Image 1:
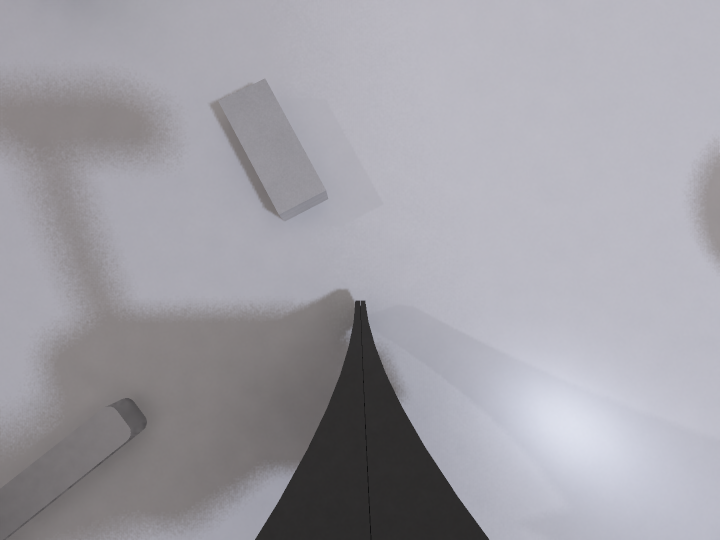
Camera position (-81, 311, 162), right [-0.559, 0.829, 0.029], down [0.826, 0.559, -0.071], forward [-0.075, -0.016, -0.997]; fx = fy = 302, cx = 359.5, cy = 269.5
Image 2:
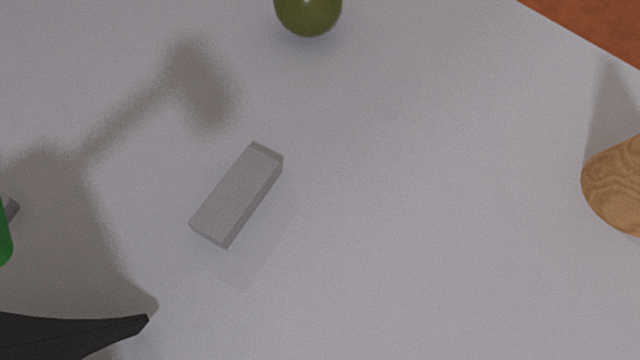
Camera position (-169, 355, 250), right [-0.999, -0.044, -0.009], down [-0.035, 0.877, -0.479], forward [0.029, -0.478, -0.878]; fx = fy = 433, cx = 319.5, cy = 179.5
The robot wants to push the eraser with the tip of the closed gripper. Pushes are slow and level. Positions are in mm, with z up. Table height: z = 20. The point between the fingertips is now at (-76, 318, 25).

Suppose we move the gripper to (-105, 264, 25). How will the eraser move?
It slides along with almost no turn.

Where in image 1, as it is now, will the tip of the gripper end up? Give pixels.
(296, 189)

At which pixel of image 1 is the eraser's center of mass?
(275, 152)
